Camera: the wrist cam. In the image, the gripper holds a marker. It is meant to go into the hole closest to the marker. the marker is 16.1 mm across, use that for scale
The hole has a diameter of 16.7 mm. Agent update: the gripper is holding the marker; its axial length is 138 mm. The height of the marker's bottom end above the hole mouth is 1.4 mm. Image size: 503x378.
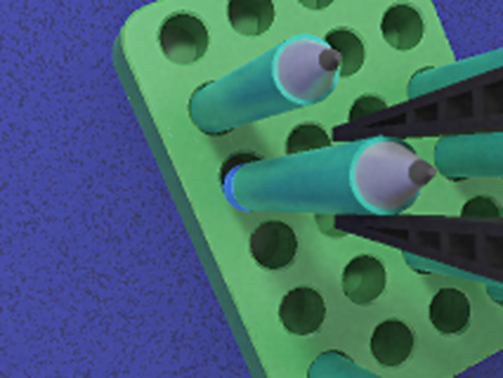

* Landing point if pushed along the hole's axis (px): [244, 187]
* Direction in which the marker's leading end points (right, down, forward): [-0.27, 0.04, 0.96]
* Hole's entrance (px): [245, 177]
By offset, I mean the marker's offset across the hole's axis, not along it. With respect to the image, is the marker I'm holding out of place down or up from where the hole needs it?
down
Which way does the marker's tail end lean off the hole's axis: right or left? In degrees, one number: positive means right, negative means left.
-1
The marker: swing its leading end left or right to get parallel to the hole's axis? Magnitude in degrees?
1° left
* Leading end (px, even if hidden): [245, 187]
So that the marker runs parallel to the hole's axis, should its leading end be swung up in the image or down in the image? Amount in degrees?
1° up
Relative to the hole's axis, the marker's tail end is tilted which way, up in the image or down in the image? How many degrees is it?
1° up
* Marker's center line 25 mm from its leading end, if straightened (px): [266, 187]
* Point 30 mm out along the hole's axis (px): [270, 176]
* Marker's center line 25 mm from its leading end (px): [265, 185]
